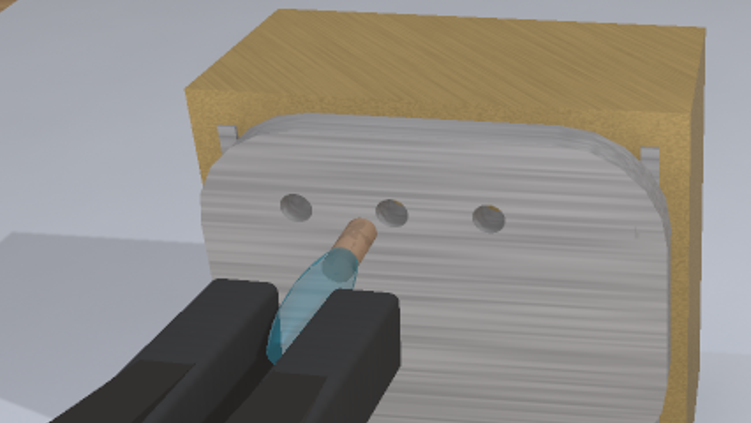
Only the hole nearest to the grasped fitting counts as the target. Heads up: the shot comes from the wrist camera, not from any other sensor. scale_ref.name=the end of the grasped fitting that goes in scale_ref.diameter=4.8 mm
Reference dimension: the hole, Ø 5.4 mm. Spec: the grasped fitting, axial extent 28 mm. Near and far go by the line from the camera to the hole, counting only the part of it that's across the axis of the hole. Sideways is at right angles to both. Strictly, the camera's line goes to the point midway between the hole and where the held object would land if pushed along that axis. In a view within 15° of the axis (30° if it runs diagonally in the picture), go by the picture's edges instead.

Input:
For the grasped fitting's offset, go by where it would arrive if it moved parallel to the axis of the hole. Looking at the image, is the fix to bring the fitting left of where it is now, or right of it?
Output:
The fix is to bring it right.
